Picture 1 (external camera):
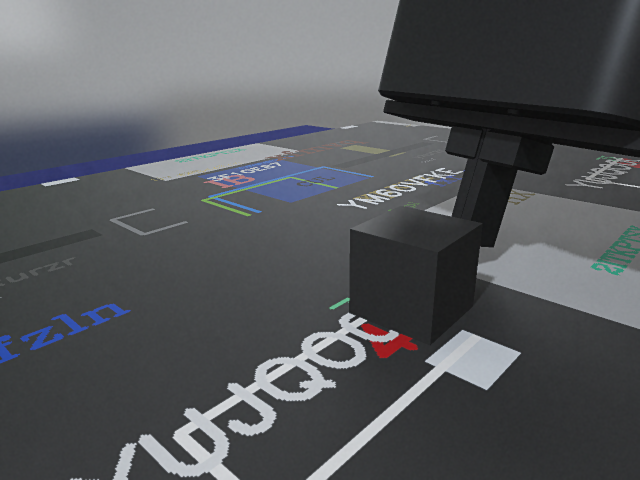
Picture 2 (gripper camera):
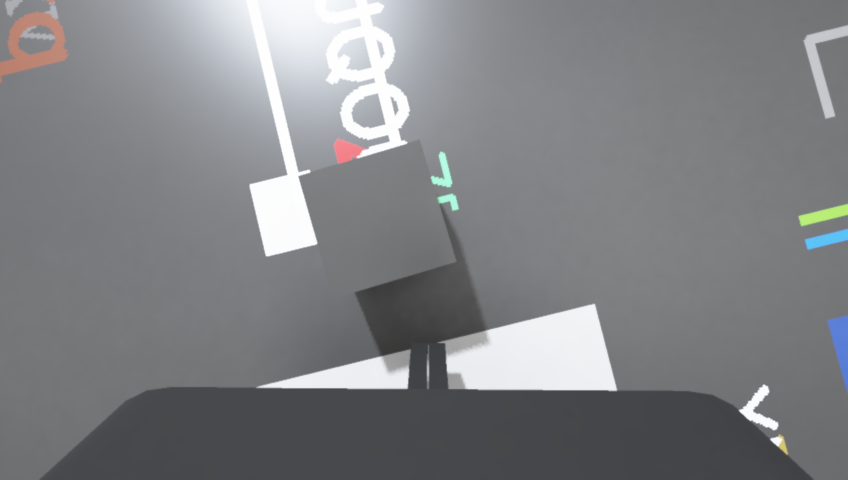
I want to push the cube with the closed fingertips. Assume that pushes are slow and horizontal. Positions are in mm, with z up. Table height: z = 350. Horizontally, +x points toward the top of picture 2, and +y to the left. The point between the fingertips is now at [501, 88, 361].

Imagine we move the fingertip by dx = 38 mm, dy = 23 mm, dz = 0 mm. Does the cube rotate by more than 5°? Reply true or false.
true

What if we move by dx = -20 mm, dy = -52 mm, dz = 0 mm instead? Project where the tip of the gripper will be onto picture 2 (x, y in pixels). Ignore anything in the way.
[620, 448]

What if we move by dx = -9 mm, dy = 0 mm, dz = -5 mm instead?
[428, 402]

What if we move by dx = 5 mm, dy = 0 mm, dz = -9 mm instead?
[428, 349]

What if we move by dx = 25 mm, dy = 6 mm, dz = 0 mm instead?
[406, 284]
